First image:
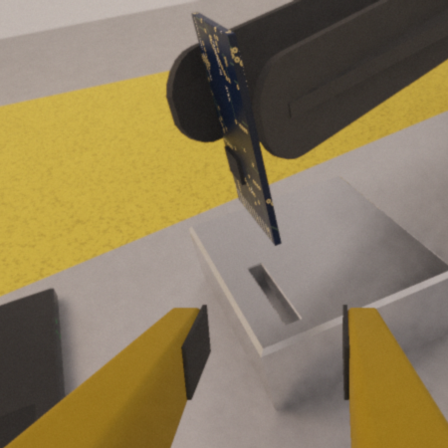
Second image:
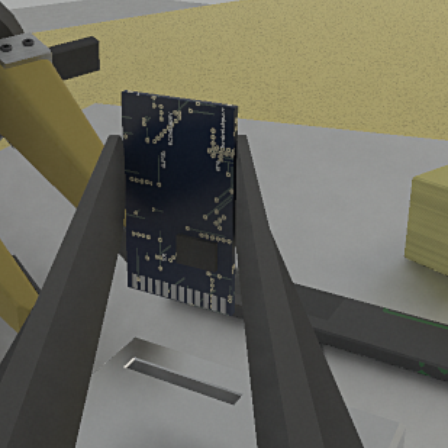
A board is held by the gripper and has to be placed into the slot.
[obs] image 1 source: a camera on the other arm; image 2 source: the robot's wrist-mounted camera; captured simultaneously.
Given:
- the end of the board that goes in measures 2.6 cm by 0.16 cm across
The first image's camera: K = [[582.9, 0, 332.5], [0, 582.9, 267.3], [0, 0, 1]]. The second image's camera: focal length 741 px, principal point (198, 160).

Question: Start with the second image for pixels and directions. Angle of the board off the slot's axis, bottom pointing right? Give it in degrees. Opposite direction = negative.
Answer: 0
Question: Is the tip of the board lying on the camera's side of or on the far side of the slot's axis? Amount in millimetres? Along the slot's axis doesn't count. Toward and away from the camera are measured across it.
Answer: camera's side, 1 mm
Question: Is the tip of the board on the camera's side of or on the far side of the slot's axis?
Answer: camera's side
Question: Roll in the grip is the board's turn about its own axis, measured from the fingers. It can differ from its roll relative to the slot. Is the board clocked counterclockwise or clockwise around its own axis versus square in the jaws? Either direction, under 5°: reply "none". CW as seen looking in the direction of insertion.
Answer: clockwise
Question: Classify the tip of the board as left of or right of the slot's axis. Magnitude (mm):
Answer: 0 mm
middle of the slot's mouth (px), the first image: (272, 291)
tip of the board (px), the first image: (258, 220)
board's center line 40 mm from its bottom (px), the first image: (218, 50)
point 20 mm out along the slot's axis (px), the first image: (256, 226)
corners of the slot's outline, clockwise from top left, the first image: (248, 268), (261, 263), (300, 318), (285, 324)
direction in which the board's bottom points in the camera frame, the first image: [0.13, 0.80, 0.58]
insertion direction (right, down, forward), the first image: [0.13, 0.81, 0.58]
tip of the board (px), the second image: (179, 300)
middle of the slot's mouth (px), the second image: (181, 380)
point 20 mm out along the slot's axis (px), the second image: (181, 303)
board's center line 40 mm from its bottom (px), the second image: (177, 124)
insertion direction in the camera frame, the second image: [0.00, 0.94, 0.33]
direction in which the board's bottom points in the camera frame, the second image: [0.00, 0.94, 0.33]
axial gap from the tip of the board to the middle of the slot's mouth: 21 mm
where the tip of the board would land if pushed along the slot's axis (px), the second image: (179, 382)
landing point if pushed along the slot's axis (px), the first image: (275, 290)
